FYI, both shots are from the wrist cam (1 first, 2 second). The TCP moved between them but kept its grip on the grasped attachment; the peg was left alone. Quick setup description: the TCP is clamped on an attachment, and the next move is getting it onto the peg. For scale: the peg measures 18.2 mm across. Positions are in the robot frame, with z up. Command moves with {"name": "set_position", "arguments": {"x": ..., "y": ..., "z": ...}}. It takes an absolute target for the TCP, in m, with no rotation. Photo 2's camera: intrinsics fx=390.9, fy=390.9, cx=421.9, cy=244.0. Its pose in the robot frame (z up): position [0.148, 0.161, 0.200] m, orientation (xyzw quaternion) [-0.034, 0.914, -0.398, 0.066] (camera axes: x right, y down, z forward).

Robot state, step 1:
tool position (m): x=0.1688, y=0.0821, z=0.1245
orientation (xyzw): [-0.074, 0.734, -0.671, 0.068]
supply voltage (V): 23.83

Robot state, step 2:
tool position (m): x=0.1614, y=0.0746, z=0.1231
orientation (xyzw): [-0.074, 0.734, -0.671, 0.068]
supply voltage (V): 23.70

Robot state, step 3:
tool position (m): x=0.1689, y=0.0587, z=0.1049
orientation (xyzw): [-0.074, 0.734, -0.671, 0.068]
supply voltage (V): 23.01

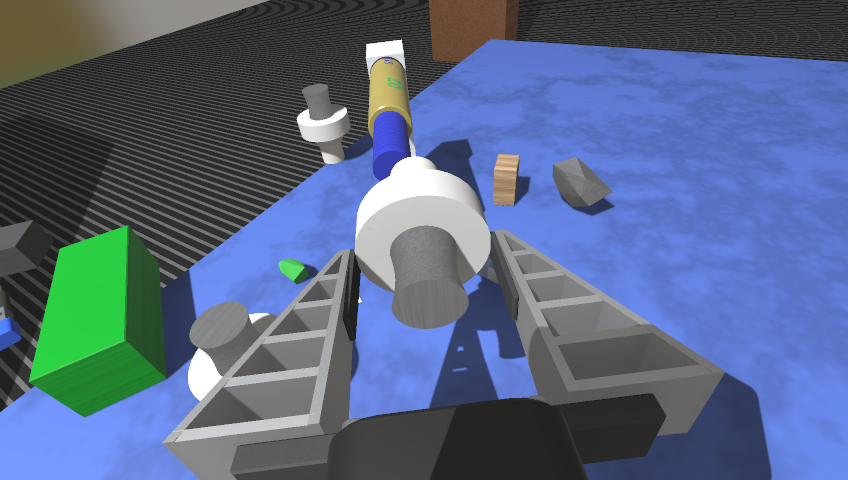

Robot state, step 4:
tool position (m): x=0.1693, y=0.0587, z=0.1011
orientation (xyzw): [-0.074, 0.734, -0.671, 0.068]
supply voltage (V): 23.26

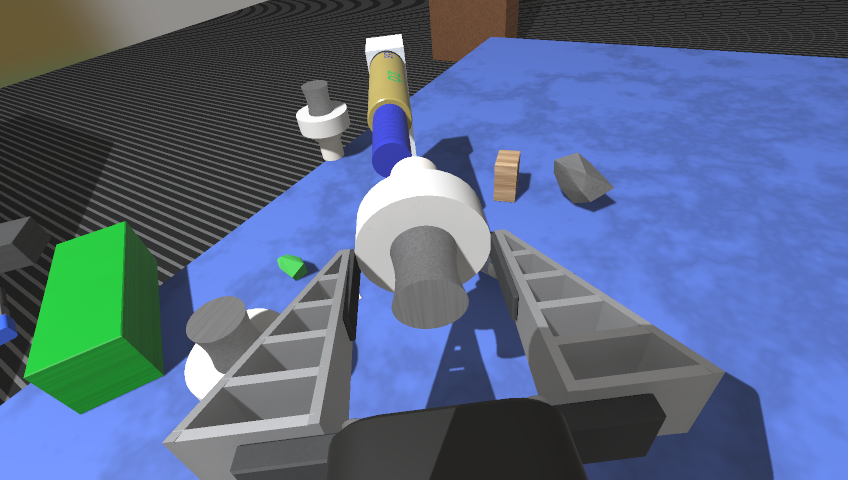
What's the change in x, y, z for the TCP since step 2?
x=0.0079, y=-0.0159, z=-0.0220
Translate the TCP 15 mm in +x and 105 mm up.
{"name": "set_position", "arguments": {"x": 0.1843, "y": 0.0587, "z": 0.2061}}
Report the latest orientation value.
[-0.074, 0.734, -0.671, 0.068]
